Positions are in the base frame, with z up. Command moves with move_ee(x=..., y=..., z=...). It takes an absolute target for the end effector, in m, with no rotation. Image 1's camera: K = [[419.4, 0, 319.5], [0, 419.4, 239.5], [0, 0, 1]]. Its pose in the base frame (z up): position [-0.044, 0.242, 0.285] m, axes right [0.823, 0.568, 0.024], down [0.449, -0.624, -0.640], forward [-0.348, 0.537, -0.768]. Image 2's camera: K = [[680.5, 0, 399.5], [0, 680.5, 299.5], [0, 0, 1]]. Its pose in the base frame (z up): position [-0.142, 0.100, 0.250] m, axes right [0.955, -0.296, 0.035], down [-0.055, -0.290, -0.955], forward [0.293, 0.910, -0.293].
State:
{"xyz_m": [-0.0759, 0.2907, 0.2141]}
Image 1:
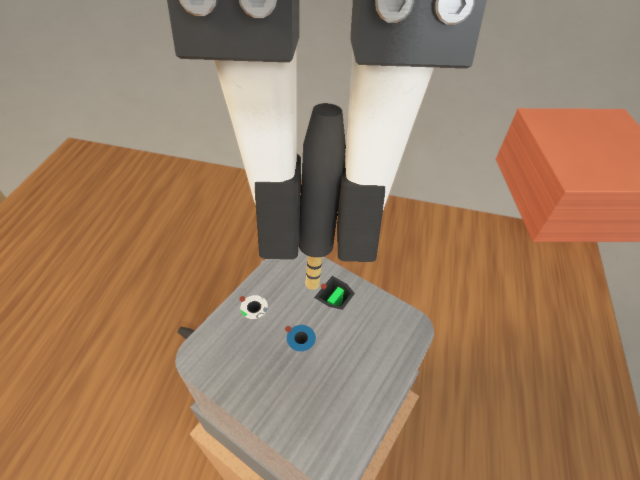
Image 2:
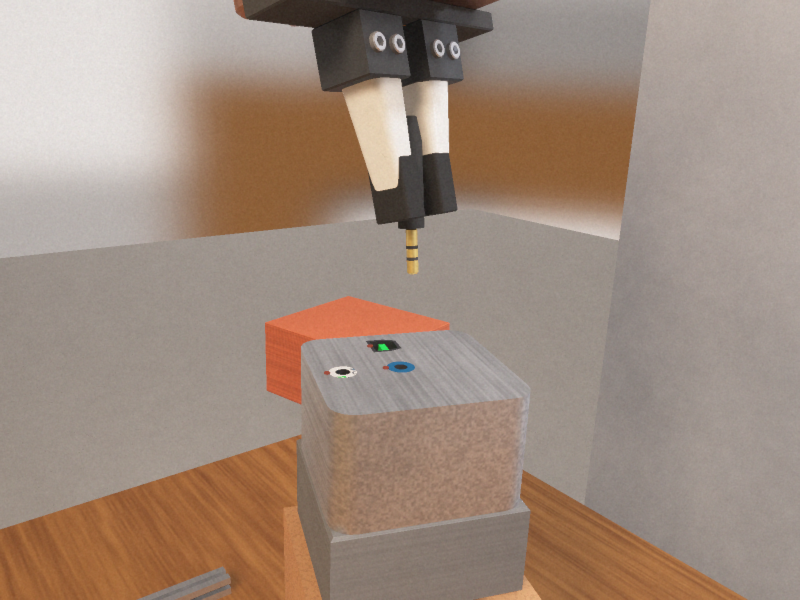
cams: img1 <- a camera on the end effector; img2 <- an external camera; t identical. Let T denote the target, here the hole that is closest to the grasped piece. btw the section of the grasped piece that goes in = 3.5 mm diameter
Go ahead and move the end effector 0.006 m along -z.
move_ee(x=-0.0759, y=0.2907, z=0.2081)
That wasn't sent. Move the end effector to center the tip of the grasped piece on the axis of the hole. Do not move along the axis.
move_ee(x=-0.0790, y=0.2896, z=0.2141)
